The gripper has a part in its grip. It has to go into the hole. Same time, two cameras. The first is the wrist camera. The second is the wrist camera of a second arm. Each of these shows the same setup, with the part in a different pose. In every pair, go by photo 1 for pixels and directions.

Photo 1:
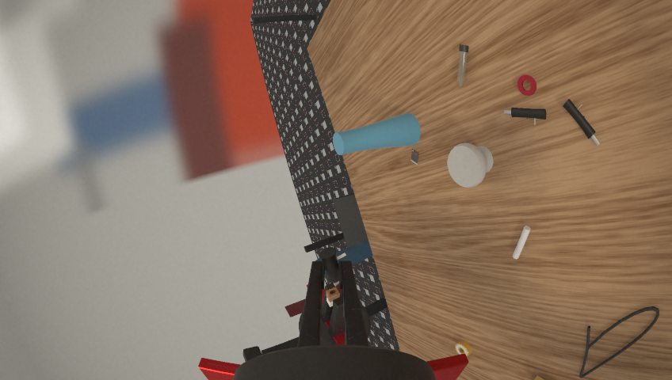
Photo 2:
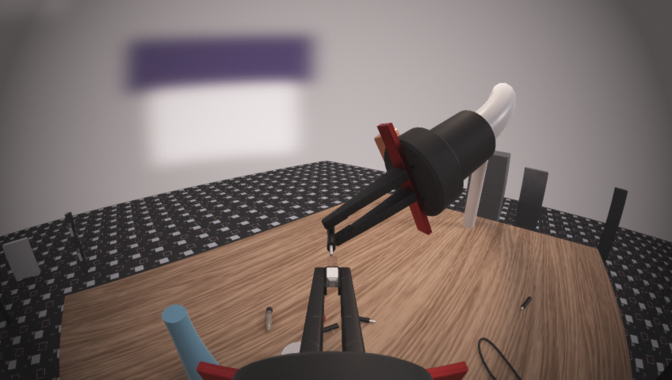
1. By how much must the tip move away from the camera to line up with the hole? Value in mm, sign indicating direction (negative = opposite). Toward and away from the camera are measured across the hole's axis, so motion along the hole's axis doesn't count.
-2
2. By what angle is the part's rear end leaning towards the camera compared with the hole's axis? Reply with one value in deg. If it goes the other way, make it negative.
3
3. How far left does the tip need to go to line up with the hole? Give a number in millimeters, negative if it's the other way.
3
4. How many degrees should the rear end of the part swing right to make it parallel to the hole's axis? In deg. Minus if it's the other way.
7
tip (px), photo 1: (336, 283)
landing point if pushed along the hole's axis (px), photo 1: (336, 289)
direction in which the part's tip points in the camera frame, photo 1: [0.12, 0.69, 0.71]

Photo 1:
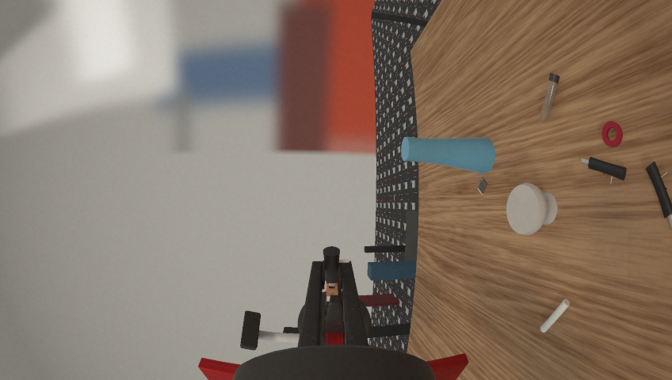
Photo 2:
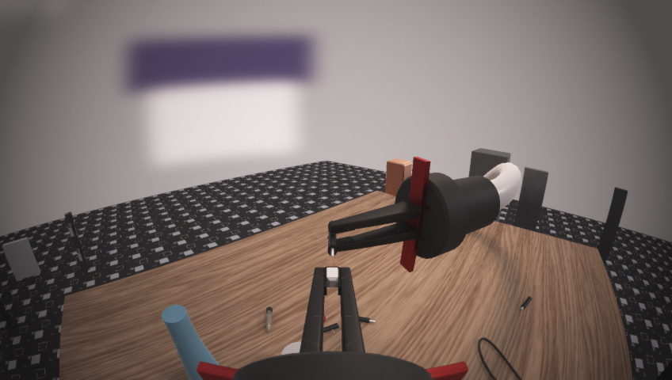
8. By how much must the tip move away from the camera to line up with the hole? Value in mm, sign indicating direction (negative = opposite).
0
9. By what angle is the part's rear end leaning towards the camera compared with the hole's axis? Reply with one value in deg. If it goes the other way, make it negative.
0
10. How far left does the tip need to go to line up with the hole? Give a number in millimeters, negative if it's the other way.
0
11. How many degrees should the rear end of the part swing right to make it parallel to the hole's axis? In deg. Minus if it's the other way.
0
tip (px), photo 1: (332, 284)
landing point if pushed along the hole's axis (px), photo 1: (332, 286)
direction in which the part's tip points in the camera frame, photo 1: [0.01, 0.73, 0.68]

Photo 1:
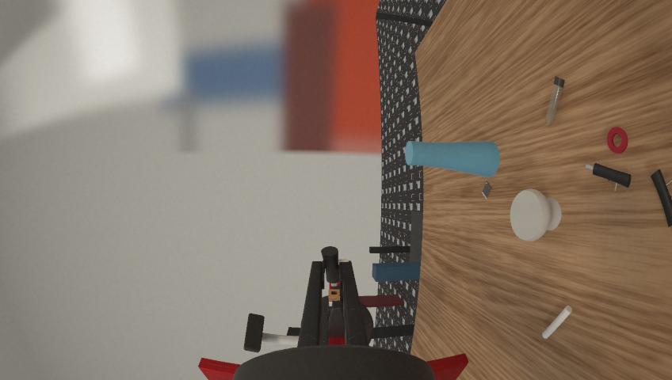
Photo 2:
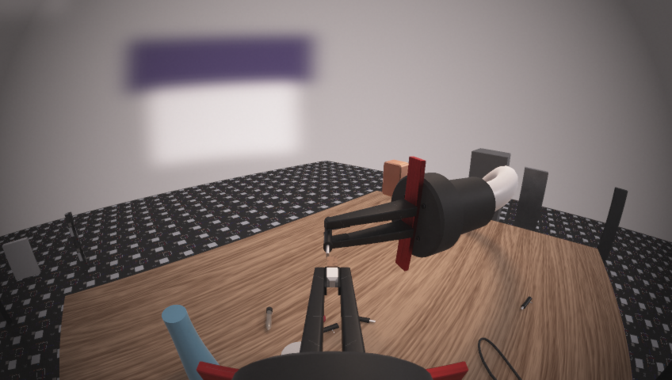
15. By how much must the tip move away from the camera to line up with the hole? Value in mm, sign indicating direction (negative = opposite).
-3
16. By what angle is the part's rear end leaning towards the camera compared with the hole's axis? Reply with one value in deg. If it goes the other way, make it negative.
0
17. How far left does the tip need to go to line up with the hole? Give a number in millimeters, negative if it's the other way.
0
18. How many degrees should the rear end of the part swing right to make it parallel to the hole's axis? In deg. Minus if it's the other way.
3
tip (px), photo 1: (334, 285)
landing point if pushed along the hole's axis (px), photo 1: (334, 288)
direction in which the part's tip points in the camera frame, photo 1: [0.06, 0.73, 0.68]

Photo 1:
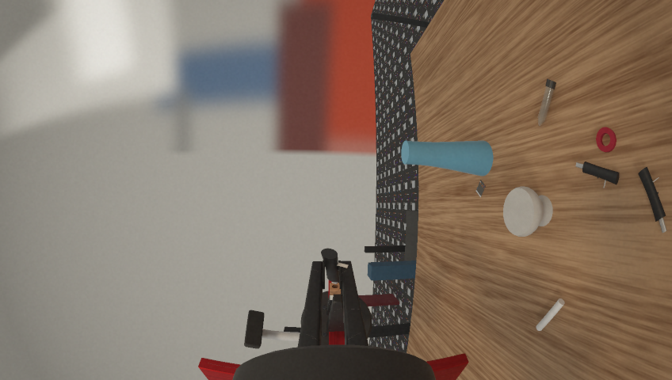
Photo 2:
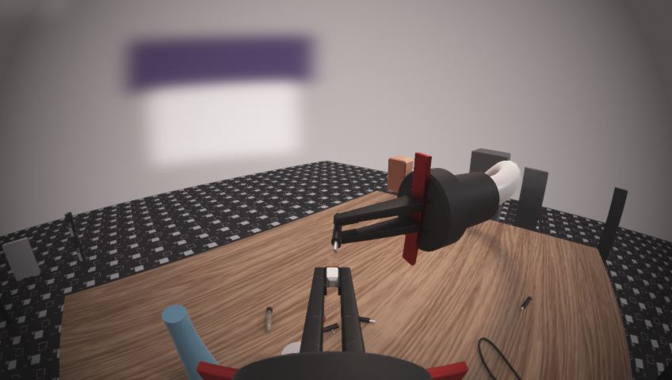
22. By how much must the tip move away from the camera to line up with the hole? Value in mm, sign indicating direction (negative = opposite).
2
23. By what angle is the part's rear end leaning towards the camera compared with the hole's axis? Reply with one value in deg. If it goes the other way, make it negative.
5
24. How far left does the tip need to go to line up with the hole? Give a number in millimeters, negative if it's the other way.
0
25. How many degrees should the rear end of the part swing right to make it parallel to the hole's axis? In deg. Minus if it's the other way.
4
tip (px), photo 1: (334, 282)
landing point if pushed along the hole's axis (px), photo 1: (334, 288)
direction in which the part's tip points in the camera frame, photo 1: [0.07, 0.67, 0.73]

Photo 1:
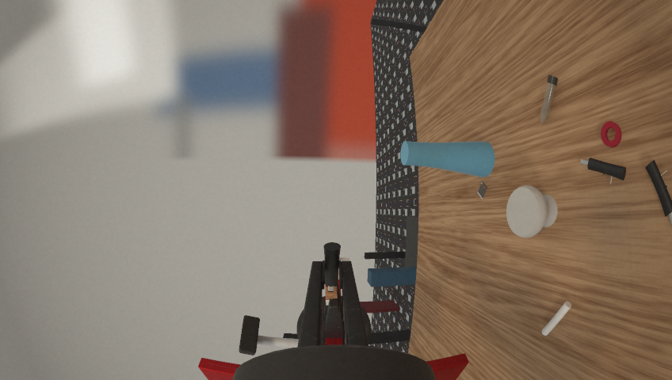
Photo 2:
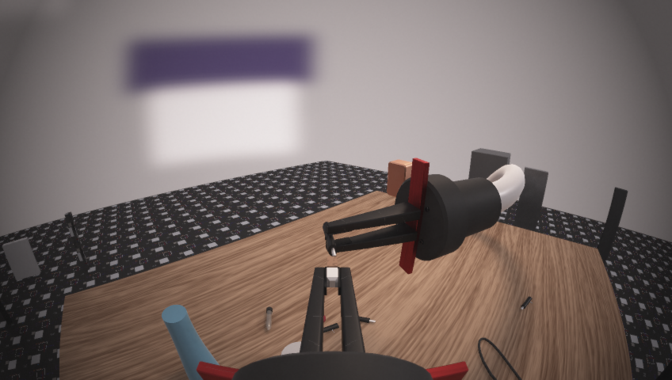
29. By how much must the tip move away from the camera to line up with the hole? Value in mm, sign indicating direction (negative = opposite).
2
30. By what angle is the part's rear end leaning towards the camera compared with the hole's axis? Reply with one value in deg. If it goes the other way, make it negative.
-8
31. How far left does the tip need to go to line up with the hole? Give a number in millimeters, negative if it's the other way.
0
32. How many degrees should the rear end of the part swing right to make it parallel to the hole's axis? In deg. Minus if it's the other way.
-2
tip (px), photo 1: (331, 290)
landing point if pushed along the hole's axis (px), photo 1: (331, 292)
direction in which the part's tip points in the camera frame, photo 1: [-0.02, 0.83, 0.55]

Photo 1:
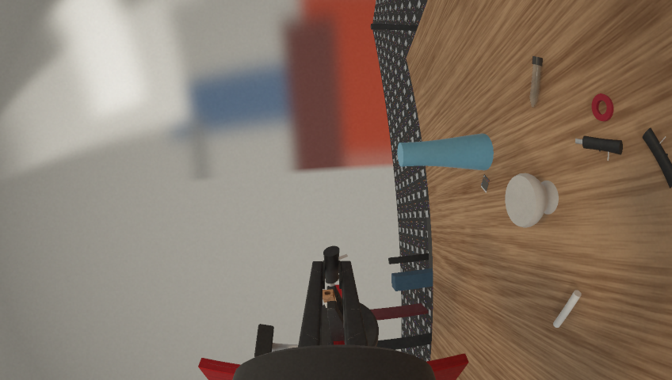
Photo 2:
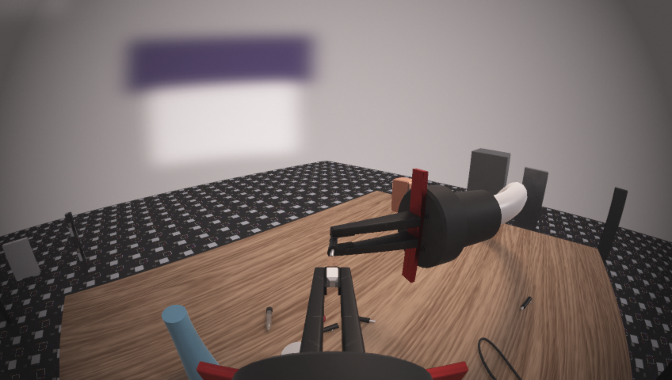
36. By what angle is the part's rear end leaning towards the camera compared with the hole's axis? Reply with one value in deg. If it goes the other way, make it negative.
5
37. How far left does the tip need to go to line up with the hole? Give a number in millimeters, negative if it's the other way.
5
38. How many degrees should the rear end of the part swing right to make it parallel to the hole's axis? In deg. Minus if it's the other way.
-6
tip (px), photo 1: (332, 284)
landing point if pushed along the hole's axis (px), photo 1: (333, 291)
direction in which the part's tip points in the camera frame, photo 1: [0.01, 0.73, 0.68]
